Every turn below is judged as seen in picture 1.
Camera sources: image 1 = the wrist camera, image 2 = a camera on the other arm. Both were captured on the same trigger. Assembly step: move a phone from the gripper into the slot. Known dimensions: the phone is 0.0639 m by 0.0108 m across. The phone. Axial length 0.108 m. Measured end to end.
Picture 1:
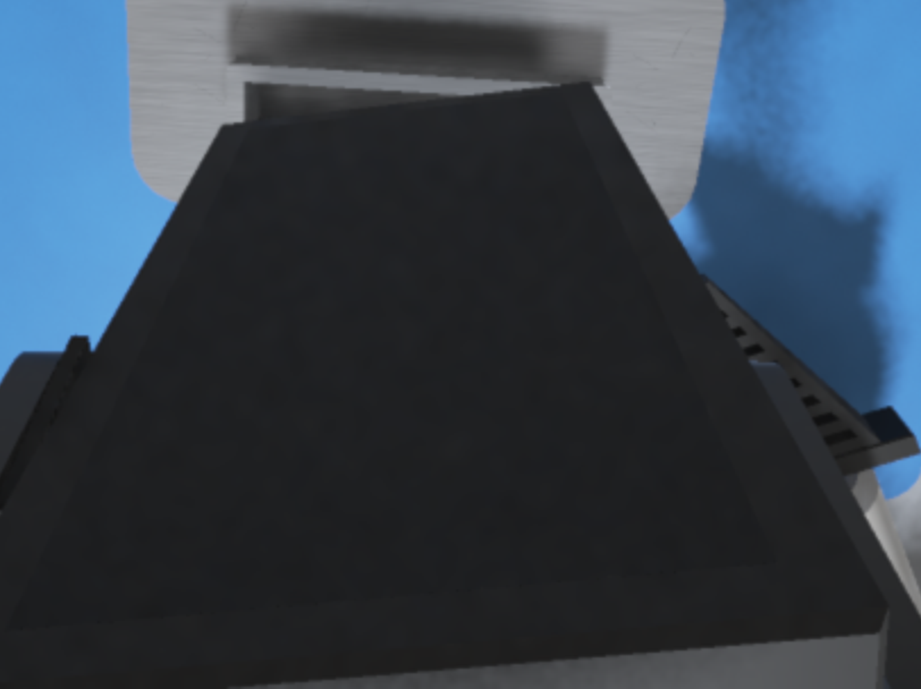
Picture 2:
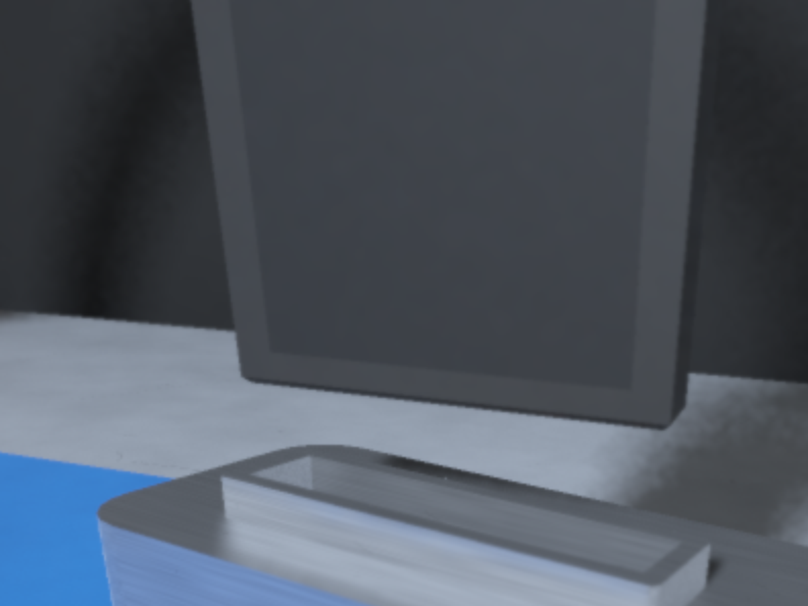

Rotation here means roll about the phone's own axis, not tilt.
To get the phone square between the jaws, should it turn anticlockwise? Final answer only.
no
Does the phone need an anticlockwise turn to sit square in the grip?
no
